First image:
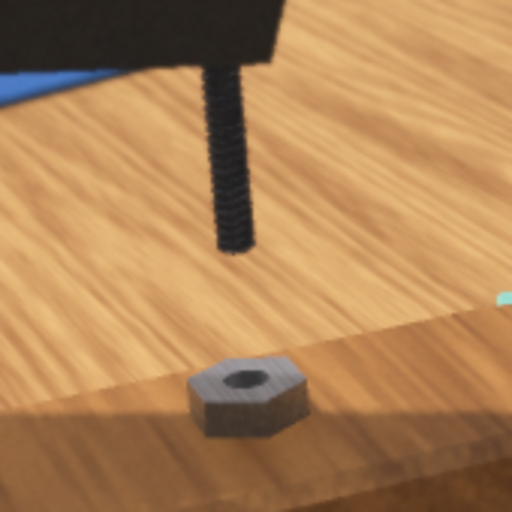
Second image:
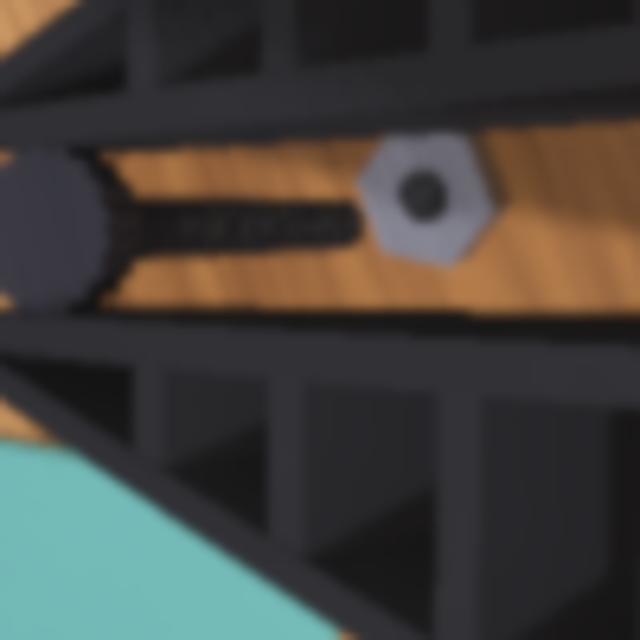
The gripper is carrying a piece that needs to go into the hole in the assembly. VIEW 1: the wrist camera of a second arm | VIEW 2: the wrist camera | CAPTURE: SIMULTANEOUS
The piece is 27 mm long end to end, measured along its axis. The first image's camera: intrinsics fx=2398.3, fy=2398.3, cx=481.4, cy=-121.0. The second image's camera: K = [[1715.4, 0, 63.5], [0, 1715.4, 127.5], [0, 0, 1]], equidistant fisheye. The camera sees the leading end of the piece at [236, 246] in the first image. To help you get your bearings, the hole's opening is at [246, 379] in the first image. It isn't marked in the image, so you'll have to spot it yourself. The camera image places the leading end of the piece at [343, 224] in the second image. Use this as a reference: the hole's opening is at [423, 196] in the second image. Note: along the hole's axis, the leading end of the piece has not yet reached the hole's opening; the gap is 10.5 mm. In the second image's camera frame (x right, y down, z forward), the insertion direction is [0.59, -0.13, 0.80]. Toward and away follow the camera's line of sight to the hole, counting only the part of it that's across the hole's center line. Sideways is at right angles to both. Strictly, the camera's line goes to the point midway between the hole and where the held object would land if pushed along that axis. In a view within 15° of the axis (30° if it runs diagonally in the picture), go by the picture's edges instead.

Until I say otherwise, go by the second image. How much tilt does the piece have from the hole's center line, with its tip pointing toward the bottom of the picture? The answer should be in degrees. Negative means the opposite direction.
9.0
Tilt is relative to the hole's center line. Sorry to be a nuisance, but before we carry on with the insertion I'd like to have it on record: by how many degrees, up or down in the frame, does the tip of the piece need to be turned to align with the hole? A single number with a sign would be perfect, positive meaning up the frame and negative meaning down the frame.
+9.0°
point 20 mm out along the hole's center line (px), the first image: [225, 120]
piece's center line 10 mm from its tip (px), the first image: [225, 124]
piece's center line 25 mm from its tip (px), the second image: [71, 229]
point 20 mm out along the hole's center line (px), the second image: [258, 261]
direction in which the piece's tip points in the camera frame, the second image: [0.60, 0.04, 0.80]
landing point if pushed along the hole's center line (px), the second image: [422, 193]
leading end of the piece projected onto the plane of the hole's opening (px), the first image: [247, 380]
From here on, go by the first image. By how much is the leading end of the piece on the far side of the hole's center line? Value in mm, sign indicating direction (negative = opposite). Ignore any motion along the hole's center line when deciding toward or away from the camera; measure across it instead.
-0.2
